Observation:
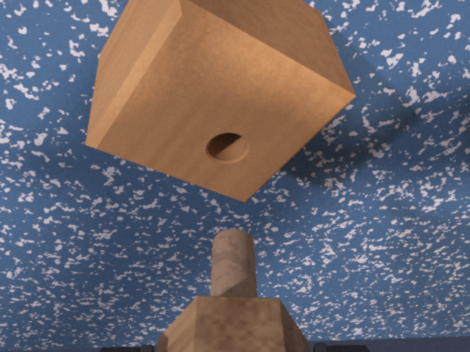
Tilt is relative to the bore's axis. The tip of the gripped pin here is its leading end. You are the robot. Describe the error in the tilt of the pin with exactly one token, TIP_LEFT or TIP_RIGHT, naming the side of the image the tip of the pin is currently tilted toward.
TIP_RIGHT
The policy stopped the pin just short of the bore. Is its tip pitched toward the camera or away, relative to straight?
Its tip is pitched away from the camera.
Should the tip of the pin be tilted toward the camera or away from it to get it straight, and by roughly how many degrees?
Toward the camera, 12.8°
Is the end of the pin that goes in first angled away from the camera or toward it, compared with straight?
away
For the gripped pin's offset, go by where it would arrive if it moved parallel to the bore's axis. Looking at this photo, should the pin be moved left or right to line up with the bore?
It should be moved right.
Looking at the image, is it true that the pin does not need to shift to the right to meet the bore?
No
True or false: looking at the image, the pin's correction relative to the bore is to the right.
True
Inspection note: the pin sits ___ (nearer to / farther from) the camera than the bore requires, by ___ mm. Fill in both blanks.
Nearer to, 2 mm
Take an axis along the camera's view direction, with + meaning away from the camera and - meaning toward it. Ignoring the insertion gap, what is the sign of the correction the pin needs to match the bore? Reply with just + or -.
+
